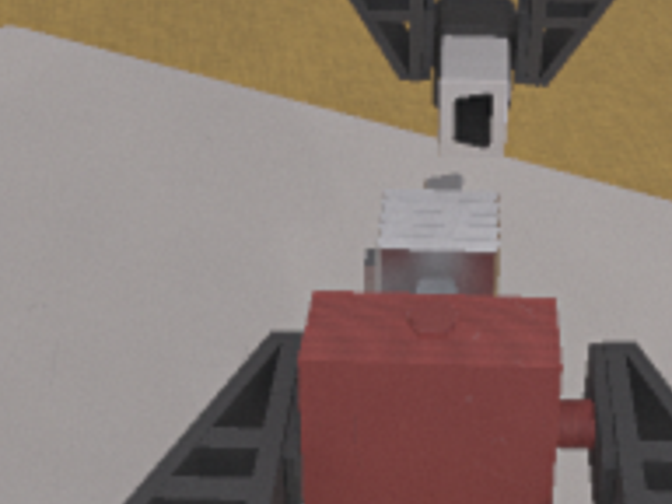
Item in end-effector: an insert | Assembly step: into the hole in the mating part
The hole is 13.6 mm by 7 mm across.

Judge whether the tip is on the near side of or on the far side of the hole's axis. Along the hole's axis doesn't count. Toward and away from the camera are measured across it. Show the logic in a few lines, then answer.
Tip at (442, 205), hole at (472, 120)
Gap along the axis ≈ 23.4 mm
Pushed straight in, it lands at (447, 100)
Its miss has a component of 19.2 px to the near side
Scale that way ≈ 4.16 px/mm
Offset = 19.2 / 4.16 = 4.6 mm
So: Near side

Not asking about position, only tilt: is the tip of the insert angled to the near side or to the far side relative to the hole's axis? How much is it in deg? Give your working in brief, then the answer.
If it were straight, the insert would be seen about 49° from end-on
It's seen about 37° from end-on
Its back end leans 49 - 37 = 12° to the near side, so its tip points to the far side
So: 12 deg to the far side

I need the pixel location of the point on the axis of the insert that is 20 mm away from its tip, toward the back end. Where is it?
(437, 295)

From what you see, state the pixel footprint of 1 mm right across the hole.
5.6

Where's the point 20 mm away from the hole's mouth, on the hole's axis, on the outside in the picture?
(471, 209)

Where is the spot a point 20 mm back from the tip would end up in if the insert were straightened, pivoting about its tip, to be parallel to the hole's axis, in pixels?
(437, 316)

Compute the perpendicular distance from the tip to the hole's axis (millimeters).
6.5
